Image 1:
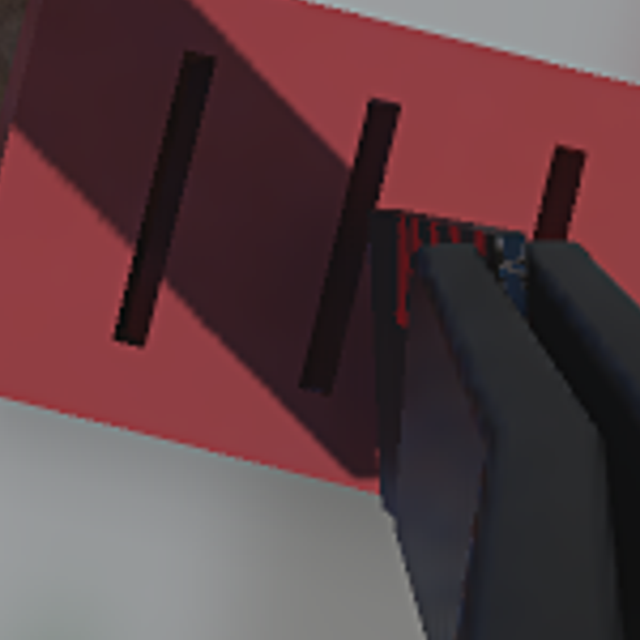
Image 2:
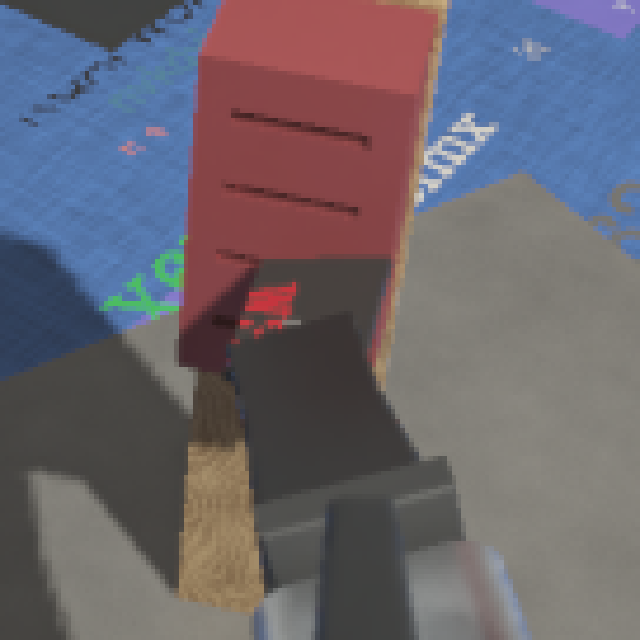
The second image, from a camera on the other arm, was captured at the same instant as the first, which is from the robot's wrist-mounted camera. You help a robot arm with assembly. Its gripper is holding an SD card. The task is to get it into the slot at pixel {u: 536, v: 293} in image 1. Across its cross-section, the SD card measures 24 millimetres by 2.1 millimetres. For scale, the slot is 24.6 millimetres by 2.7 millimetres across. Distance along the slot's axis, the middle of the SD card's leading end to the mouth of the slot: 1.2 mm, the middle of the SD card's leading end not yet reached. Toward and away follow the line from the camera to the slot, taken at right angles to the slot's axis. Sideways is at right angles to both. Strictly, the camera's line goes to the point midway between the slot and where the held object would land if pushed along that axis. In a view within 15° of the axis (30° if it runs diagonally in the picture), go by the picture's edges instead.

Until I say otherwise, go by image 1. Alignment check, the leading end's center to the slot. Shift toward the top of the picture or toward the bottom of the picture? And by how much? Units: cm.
0.9 cm up
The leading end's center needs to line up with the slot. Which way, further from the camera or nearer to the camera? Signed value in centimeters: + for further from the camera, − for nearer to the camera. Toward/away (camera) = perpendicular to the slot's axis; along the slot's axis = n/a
1.0
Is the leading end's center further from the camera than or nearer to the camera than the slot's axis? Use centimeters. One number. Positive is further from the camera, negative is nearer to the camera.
-1.0
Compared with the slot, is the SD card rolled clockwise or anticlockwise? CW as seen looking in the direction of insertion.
anticlockwise
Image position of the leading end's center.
(386, 357)
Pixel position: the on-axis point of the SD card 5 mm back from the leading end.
(403, 365)
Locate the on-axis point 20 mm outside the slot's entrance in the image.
(634, 322)
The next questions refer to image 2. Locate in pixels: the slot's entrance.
(290, 201)
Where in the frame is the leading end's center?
(327, 261)
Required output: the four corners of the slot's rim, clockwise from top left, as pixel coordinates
(224, 181), (359, 208), (357, 220), (223, 193)
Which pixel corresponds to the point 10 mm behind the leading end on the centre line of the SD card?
(316, 295)
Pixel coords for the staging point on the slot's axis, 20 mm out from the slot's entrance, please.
(267, 270)
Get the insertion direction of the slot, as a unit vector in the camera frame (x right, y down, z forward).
[0.22, -0.61, 0.76]
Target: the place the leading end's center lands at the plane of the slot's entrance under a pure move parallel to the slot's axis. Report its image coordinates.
(328, 257)
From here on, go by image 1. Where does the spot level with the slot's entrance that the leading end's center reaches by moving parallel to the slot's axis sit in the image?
(383, 355)
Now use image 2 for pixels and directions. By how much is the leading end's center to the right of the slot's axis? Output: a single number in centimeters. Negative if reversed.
0.9
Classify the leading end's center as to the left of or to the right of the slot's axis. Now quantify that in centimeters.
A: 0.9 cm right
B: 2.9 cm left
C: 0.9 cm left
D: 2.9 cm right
A
